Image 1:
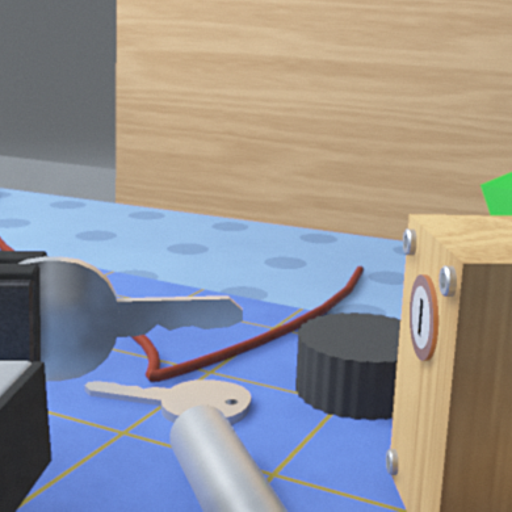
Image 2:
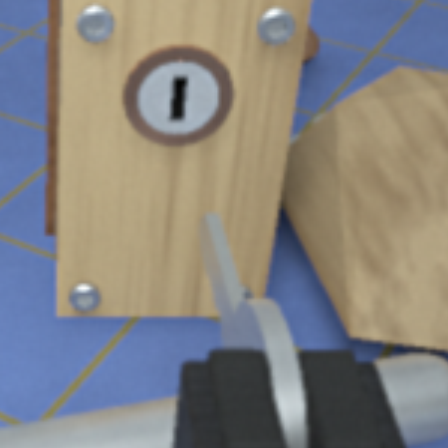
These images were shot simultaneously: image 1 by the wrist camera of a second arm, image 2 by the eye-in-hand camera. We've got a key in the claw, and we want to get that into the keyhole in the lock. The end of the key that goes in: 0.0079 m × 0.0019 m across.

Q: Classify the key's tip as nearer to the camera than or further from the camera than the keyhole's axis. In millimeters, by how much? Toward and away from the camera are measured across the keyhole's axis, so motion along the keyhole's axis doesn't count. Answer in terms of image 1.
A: nearer, 0.3 mm
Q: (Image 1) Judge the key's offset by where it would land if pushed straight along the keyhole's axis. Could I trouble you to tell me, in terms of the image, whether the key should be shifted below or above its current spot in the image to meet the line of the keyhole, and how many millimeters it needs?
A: Below, 0.9 mm
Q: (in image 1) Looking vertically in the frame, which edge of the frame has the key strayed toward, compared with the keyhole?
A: The top edge
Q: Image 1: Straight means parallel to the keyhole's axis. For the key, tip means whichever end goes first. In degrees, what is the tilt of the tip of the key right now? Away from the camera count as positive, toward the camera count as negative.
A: +2°
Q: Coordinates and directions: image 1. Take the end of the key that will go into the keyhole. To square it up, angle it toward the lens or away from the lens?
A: Toward the lens
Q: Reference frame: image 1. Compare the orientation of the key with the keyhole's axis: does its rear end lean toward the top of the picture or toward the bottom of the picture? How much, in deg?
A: down, 1°
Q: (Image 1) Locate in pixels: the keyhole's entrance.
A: (420, 317)
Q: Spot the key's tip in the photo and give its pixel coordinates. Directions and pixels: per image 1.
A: (242, 314)
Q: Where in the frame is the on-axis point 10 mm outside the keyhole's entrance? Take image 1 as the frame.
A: (377, 317)
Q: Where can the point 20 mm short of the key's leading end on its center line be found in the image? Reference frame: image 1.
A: (146, 317)
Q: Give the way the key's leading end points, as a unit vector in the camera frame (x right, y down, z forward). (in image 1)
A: [0.97, 0.01, 0.24]
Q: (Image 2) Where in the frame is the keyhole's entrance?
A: (178, 98)
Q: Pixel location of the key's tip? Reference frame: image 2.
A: (205, 224)
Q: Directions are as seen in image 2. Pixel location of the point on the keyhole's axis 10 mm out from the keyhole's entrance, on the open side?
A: (184, 127)
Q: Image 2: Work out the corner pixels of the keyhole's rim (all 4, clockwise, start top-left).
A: (172, 75), (188, 76), (184, 120), (169, 120)
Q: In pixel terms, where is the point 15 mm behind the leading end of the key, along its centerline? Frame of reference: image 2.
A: (224, 290)
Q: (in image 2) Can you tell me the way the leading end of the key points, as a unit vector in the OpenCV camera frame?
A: [-0.06, -0.59, 0.81]
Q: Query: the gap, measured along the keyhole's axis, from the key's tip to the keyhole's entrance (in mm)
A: 39.8 mm
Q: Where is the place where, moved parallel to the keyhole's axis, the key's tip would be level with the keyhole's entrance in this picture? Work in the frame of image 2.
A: (178, 93)
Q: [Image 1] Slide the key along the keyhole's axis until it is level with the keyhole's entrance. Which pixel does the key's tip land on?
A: (421, 313)
